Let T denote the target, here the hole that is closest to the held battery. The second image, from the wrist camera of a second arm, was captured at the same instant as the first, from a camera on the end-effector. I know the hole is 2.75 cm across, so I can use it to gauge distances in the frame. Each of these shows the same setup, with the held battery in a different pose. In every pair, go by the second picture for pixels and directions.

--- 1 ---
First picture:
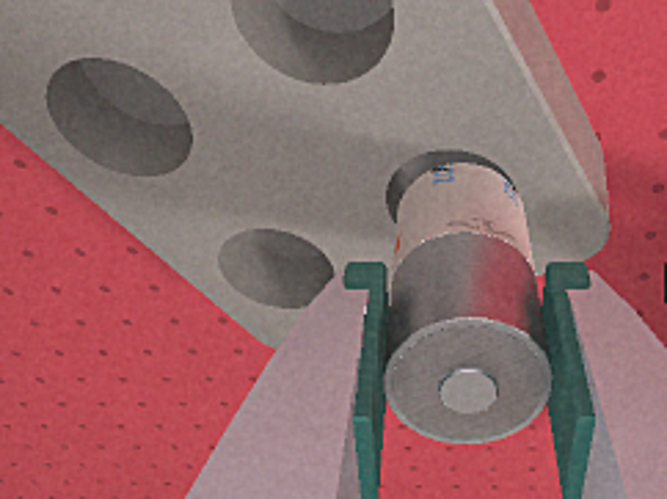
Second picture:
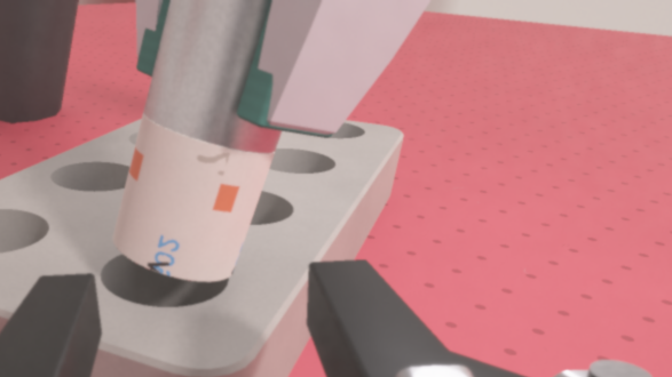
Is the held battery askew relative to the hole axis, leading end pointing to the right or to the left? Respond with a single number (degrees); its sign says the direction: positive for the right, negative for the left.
-13

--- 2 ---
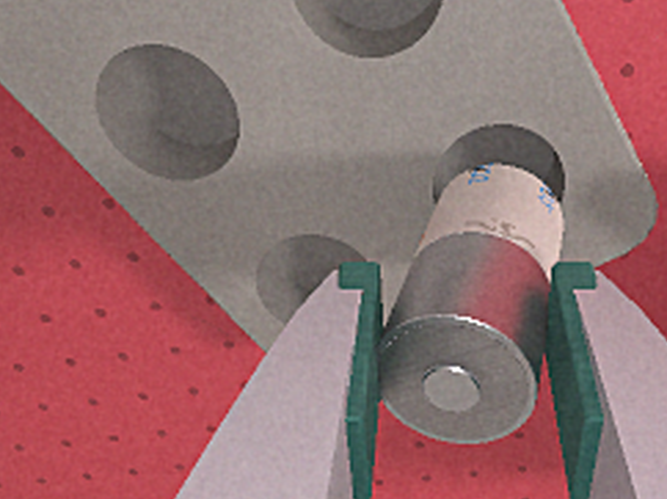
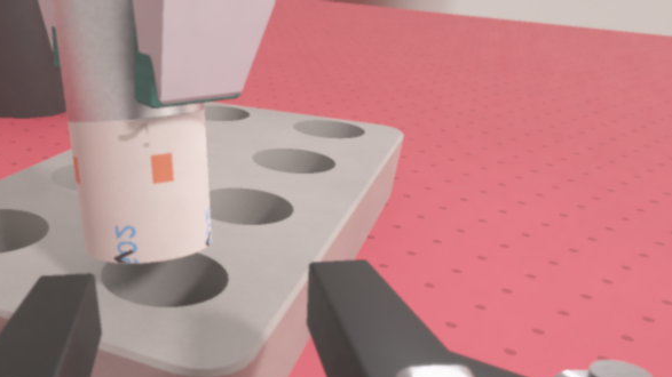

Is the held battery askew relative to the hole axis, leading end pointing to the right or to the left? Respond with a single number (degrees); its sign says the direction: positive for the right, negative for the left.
+6

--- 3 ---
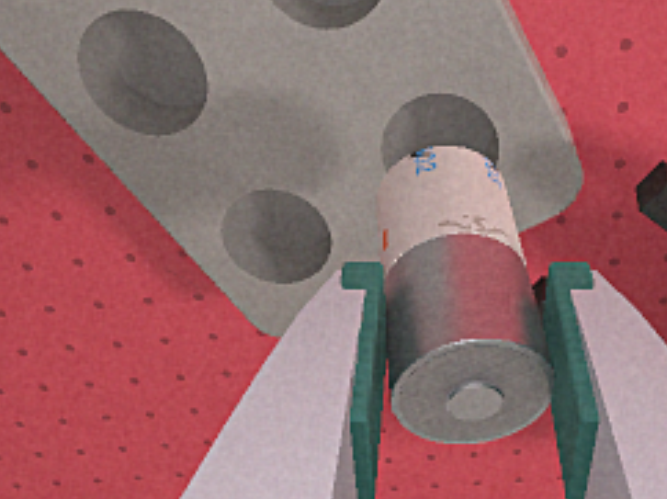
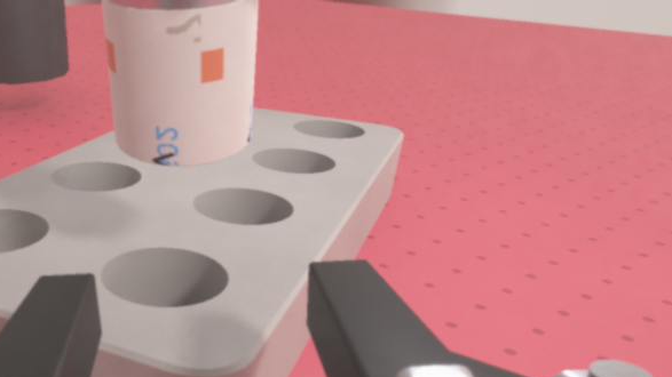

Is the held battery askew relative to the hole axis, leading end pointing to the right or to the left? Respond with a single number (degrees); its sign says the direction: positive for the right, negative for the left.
+4
